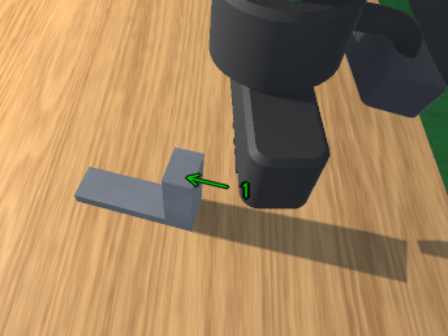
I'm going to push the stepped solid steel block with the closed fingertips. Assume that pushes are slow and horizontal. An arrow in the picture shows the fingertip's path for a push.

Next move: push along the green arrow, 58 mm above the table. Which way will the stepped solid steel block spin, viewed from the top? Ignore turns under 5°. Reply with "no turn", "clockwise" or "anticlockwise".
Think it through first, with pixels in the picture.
The push goes from [227, 187] to [187, 177].
In the picture, it goes mostly left.
The center of mass is at [161, 192]. Projected to the push's height, it's at [159, 168].
The push's line passes through the center of mass.
Pushing left, through the center of mass, slides it with almost no turn.
Answer: no turn
